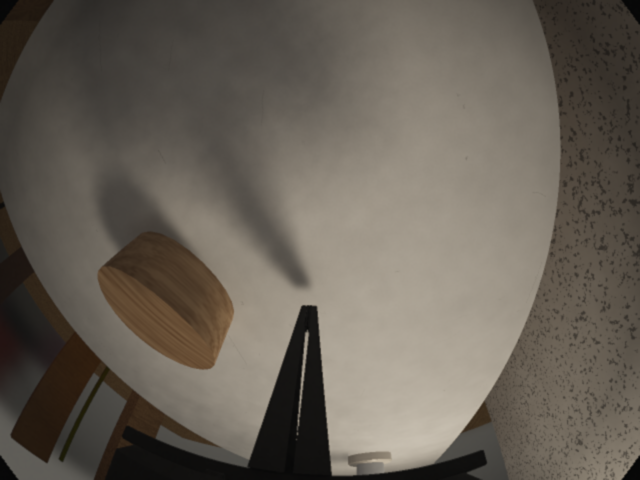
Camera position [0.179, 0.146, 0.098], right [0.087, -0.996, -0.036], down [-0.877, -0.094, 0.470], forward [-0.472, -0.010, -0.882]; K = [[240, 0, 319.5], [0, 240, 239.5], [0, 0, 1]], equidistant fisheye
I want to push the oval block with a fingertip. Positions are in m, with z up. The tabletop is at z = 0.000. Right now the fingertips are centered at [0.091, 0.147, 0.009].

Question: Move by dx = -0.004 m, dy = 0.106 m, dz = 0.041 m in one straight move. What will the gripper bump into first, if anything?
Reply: The oval block

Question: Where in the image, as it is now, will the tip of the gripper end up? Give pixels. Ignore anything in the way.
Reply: [107, 330]

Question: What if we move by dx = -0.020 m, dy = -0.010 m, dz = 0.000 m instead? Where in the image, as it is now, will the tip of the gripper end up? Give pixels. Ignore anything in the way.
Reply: [324, 334]
